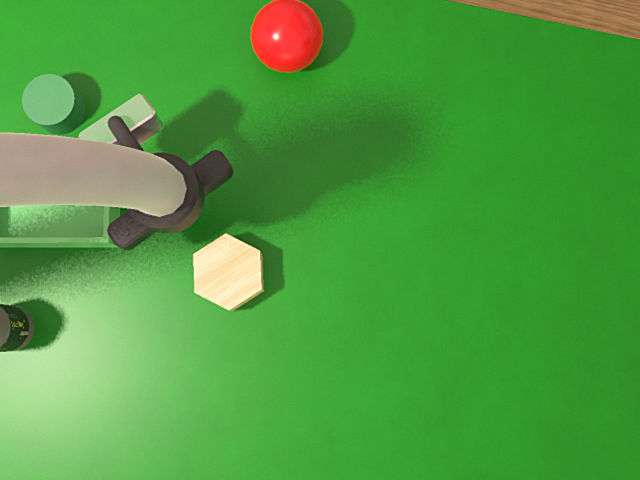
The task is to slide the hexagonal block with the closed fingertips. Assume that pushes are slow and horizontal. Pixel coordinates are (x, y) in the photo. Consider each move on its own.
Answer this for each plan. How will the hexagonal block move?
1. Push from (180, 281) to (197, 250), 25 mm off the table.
It slides, and turns clockwise by about 15° (seen from above).
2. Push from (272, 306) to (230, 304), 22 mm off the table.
It slides, and turns clockwise by about 15° (seen from above).
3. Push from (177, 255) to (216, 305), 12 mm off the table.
It slides, and turns counterclockwise by about 30° (seen from above).
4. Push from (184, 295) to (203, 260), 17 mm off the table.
It slides, and turns clockwise by about 20° (seen from above).
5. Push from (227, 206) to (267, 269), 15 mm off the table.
It slides, and turns clockwise by about 25° (seen from above).
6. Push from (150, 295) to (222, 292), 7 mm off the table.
It slides, and turns counterclockwise by about 30° (seen from above).
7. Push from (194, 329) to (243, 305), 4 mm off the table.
It slides, and turns counterclockwise by about 30° (seen from above).
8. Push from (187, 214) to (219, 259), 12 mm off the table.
It slides along with almost no turn.
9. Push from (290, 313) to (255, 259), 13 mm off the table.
It slides, and turns counterclockwise by about 30° (seen from above).
